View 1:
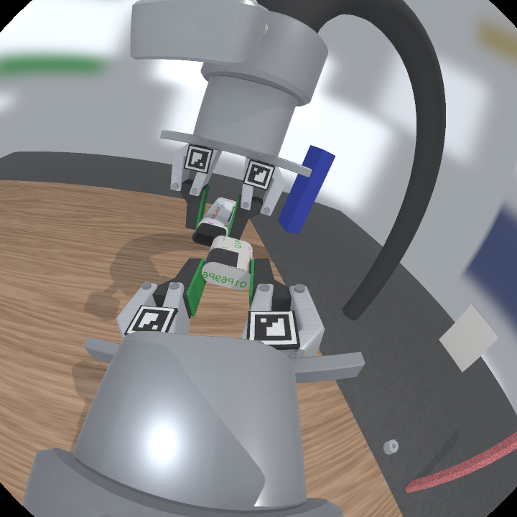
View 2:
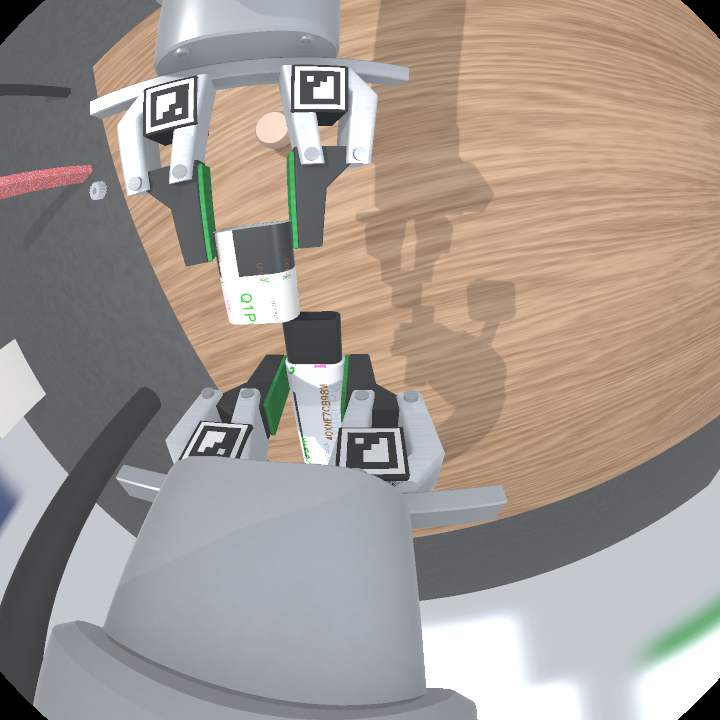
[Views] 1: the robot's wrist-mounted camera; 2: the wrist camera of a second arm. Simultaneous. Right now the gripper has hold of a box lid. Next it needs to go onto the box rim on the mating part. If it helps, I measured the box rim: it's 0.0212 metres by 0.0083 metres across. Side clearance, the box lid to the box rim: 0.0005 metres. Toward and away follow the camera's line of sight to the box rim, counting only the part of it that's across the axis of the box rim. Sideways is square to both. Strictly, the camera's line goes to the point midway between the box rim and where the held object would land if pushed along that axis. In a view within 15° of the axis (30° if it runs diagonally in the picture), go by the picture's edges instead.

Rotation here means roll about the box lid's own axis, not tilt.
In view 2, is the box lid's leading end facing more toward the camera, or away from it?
Away
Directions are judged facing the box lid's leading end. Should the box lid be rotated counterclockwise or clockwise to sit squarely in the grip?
Clockwise
